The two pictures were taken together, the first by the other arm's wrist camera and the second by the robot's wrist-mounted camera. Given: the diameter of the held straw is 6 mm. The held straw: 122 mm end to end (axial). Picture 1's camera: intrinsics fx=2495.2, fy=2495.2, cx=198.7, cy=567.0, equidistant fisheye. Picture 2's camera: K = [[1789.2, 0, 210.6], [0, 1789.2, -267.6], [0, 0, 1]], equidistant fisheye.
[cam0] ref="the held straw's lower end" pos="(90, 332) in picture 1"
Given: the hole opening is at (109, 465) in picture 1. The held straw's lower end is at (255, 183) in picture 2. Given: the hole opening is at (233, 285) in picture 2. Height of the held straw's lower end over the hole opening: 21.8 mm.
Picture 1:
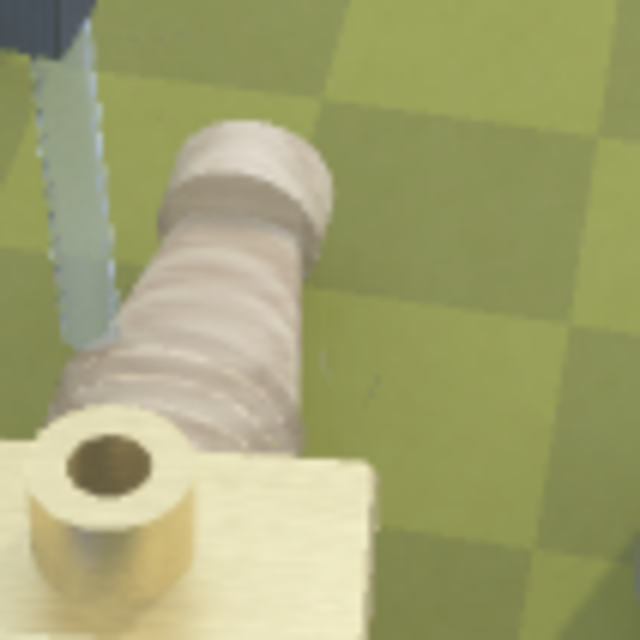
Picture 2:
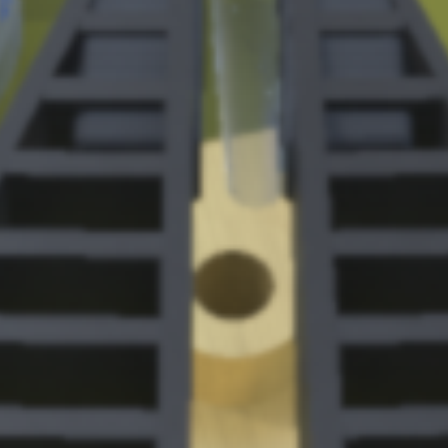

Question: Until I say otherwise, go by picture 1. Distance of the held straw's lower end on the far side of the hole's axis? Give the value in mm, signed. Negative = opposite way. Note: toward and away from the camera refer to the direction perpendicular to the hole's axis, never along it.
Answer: -2
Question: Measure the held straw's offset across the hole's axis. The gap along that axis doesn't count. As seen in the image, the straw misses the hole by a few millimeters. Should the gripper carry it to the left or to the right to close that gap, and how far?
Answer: To the right, 1 mm
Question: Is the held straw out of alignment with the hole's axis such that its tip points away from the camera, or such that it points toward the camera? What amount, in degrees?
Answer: Toward, 4°
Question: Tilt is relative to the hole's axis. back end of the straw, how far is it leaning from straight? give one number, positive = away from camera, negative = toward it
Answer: +4°
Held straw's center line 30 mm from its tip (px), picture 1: (64, 89)
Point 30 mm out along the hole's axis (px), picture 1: (98, 260)
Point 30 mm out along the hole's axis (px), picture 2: (236, 135)
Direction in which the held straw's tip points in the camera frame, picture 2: [0.05, 0.70, 0.72]
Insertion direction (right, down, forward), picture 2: [0.00, 0.74, 0.67]
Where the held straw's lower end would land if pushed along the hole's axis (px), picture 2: (251, 288)
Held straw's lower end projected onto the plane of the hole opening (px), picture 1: (99, 478)
